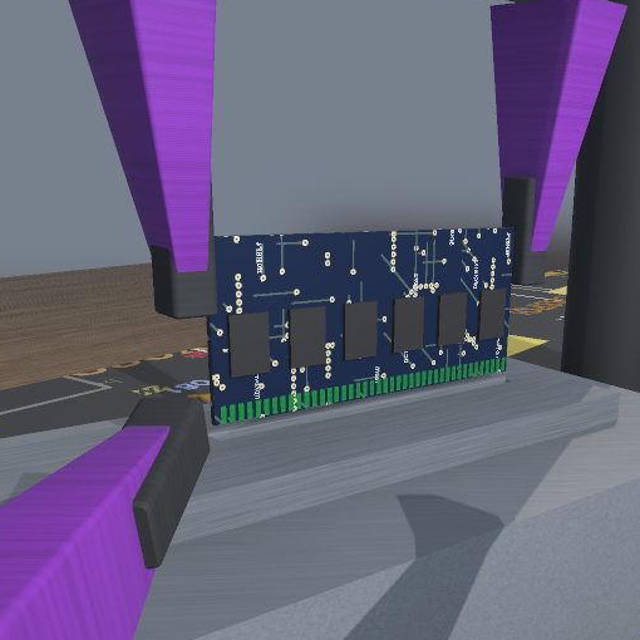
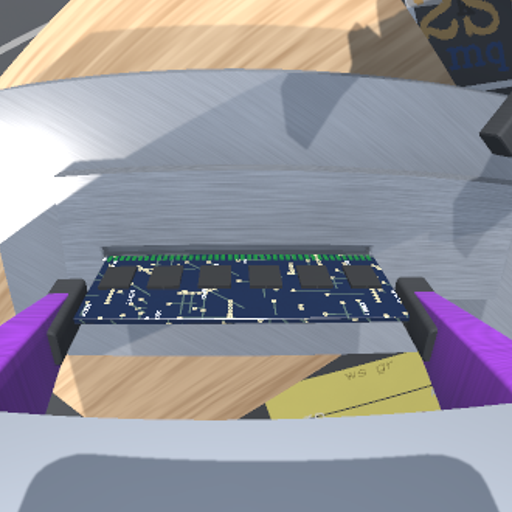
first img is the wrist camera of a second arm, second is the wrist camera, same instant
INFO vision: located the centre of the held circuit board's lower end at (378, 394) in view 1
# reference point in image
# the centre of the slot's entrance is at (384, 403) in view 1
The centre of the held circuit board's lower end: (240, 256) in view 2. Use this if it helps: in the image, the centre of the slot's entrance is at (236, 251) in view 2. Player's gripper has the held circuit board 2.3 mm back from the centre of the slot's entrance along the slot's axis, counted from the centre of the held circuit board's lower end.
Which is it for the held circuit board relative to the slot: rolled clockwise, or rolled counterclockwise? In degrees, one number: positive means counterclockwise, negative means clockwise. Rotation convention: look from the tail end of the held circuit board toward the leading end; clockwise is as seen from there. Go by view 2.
0.0
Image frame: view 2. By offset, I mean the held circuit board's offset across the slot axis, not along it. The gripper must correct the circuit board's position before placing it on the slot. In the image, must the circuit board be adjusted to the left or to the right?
To the left
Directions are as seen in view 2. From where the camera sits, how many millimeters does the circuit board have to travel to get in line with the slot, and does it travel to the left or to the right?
1.3 mm, to the left
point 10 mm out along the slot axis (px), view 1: (384, 362)
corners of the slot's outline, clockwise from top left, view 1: (211, 434), (505, 376), (515, 379), (220, 439)
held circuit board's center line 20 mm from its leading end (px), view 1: (379, 310)
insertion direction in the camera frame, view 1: [-0.05, 0.95, 0.32]
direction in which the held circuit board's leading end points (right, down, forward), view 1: [-0.05, 0.95, 0.32]
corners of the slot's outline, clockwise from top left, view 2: (101, 248), (370, 247), (369, 257), (103, 259)
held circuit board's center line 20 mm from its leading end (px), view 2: (241, 286)
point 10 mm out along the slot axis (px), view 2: (236, 265)
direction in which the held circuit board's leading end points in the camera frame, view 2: [-0.04, -0.50, 0.86]
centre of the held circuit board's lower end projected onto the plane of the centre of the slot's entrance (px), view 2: (240, 253)
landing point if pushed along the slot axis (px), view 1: (378, 403)
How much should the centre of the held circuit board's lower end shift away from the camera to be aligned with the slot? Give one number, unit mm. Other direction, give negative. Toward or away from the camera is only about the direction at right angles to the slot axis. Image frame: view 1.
+0.3
